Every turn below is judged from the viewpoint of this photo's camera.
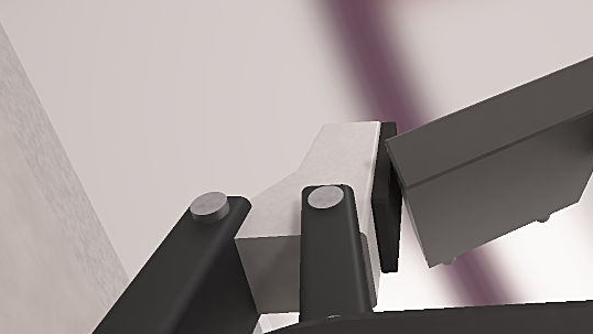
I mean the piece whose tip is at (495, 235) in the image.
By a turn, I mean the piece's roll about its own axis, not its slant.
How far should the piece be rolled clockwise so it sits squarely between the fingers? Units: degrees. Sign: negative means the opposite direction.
+21
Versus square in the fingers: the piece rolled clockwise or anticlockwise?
anticlockwise
